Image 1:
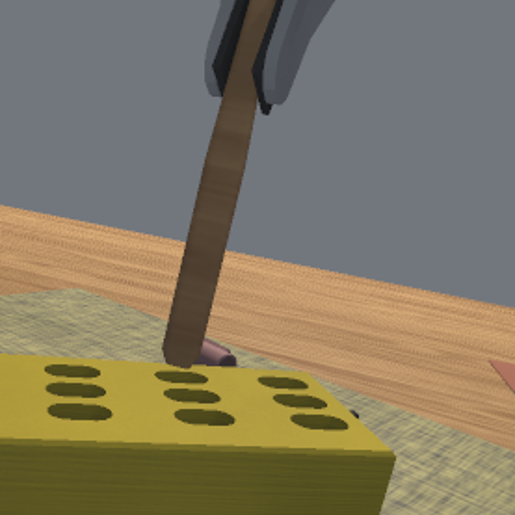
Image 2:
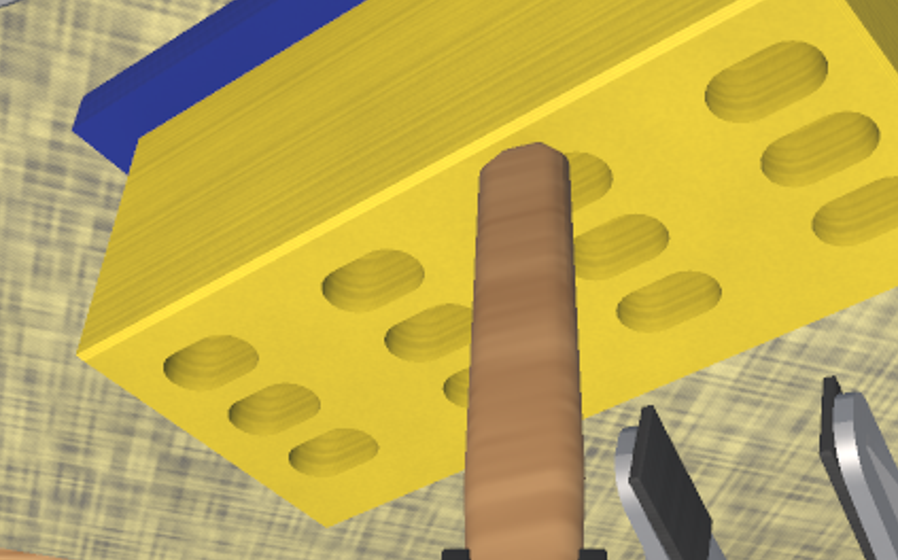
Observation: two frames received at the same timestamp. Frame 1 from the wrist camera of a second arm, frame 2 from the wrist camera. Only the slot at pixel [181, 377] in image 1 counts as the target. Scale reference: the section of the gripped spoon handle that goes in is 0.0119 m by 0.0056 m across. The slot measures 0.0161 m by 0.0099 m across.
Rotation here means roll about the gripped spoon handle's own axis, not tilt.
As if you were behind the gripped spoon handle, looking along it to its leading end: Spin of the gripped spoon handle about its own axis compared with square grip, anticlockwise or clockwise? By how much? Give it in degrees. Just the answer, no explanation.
anticlockwise, 15°
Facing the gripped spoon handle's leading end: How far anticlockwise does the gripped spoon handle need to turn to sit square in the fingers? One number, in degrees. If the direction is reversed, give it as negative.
15
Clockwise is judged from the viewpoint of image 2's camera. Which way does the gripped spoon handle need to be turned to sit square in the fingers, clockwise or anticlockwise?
clockwise
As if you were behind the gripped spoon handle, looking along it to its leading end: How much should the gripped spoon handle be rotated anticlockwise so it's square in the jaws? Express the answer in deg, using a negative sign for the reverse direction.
-15
